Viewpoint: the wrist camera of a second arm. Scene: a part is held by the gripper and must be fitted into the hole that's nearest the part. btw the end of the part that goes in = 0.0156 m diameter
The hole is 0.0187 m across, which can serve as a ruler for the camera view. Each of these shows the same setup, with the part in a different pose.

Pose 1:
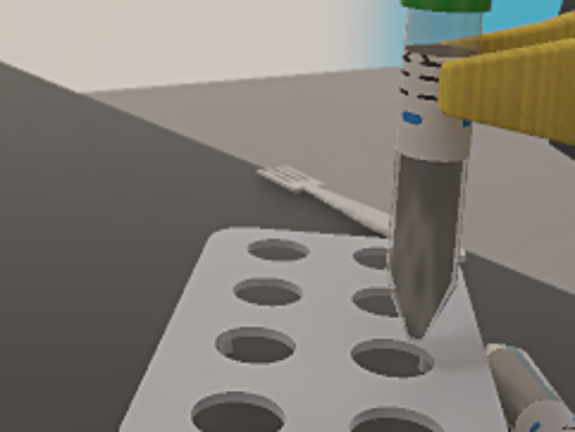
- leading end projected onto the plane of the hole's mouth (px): (414, 359)

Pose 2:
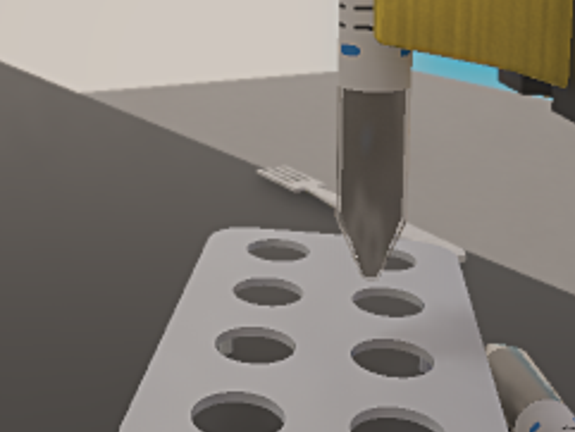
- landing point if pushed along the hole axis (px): (364, 355)

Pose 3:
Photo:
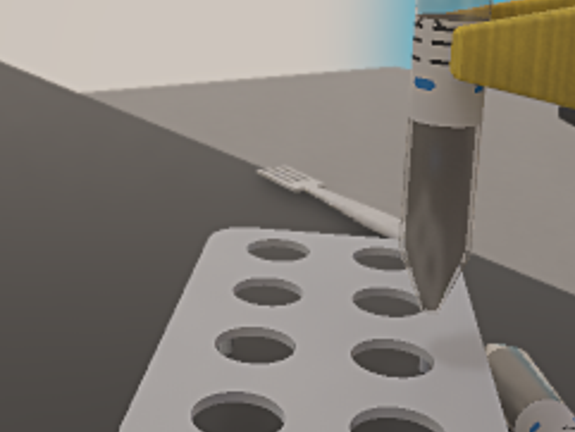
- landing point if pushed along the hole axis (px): (425, 360)

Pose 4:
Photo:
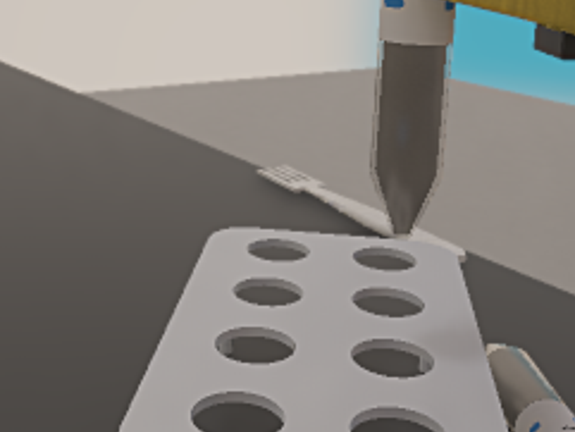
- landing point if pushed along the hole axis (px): (392, 357)

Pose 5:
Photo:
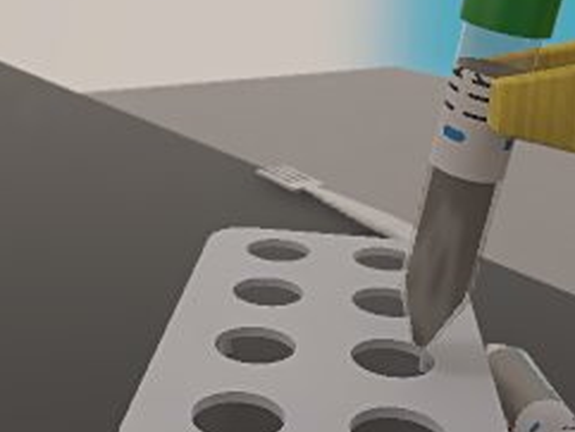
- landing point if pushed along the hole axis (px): (418, 359)

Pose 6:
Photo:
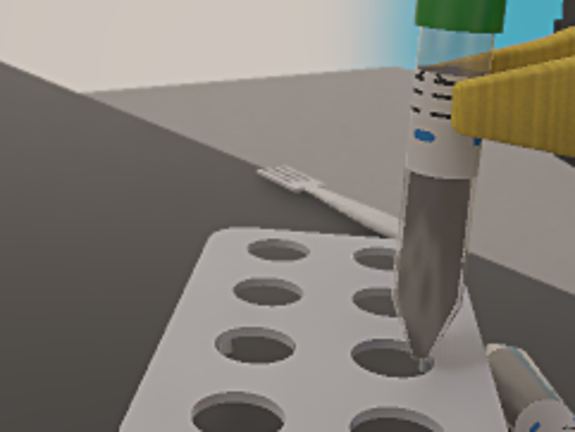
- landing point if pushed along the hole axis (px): (419, 359)
